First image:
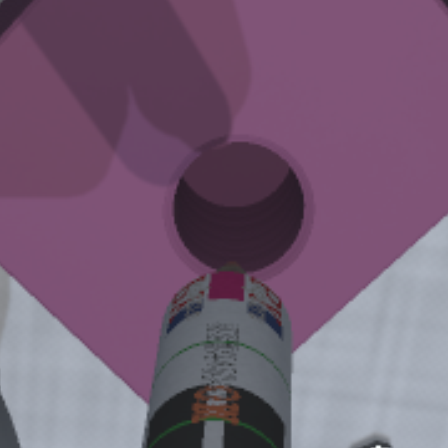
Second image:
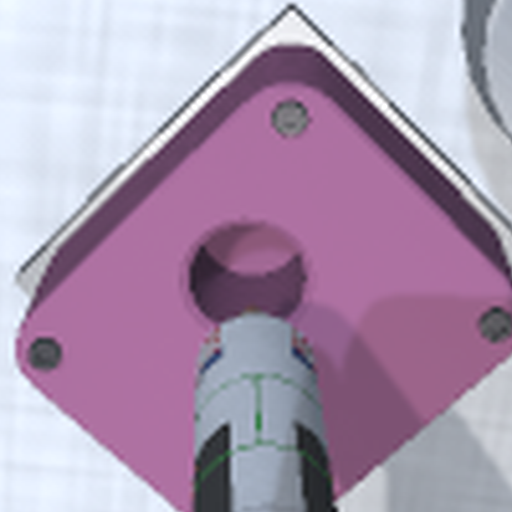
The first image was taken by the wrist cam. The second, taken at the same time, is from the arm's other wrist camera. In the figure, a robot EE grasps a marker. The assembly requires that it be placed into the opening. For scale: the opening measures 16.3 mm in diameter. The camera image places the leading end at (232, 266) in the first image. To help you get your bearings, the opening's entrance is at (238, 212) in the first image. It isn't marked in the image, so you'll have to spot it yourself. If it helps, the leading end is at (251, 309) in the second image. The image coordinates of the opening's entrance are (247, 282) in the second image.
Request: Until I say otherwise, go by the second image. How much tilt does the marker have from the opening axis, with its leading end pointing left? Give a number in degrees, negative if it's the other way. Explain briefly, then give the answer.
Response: Leading end at (251, 309)
50 mm back along its center line: (262, 481)
If it were straight, that would be at (238, 482)
The difference has a component of 23.8 px right
At about 9.89 px/mm, that's 23.8 / 9.89 = 2.4 mm
Its rear end leans asin(2.4 / 50) = 3° that way, so its leading end points left
Final answer: 3
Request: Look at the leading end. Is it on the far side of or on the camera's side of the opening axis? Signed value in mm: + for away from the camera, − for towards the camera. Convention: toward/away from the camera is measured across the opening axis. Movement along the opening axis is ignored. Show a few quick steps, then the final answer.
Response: The second image: leading end at (251, 309), opening at (247, 282)
The first image: leading end at (232, 266), opening at (238, 212)
Let g be the gap along the axis, d the offset away from the second image's camera, and s the offset to the right in the second image
s ≈ 0.9 mm
In the second image it looks 3.6 mm out along the axis: 0.33 g + 0.94 d - 0.01 s = 3.6
In the first image it looks 5.9 mm out along the axis: 0.32 g - 0.93 d - 0.16 s = 5.9
Solving: g = 14.9 mm, d = -1.4 mm
Final answer: -1.4
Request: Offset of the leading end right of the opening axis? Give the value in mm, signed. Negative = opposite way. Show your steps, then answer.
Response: Leading end at (251, 309), opening at (247, 282)
Gap along the axis ≈ 14.8 mm
Pushed straight in, it lands at (254, 272)
Its miss has a component of 6.8 px right
Scale that way ≈ 7.24 px/mm
Offset = 6.8 / 7.24 = 0.9 mm
Final answer: 0.9
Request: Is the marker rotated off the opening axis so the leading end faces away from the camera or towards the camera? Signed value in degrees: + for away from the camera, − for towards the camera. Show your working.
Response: If it were straight, the marker would be seen about 21° from end-on
It's seen about 20° from end-on
Its rear end leans 21 - 20 = 1° towards the camera, so its leading end points away from the camera
Final answer: 1
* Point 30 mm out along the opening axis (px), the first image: (244, 304)
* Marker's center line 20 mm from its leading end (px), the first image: (226, 333)
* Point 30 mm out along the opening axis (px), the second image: (239, 363)
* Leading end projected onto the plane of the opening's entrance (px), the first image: (230, 223)
